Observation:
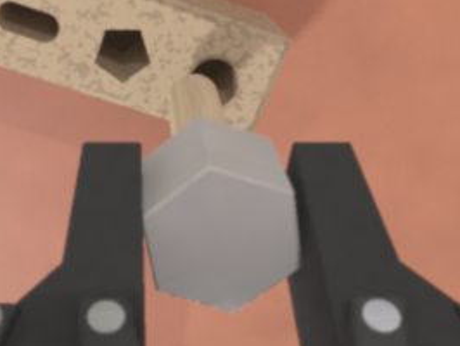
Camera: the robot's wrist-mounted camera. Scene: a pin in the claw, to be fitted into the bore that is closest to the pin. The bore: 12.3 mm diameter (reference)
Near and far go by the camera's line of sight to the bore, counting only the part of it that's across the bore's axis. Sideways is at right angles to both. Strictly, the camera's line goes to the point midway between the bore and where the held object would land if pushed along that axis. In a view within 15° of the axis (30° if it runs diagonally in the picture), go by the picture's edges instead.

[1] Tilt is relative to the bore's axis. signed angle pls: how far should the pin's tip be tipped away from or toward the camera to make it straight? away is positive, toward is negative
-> +2°
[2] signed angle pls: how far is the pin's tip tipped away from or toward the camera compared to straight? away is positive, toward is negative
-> -2°
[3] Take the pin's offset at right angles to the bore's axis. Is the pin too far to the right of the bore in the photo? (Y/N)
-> N
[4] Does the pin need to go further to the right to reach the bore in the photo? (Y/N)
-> Y
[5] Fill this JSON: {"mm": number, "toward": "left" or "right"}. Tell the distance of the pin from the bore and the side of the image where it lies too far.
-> {"mm": 5.7, "toward": "left"}
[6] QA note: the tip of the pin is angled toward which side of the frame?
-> Right
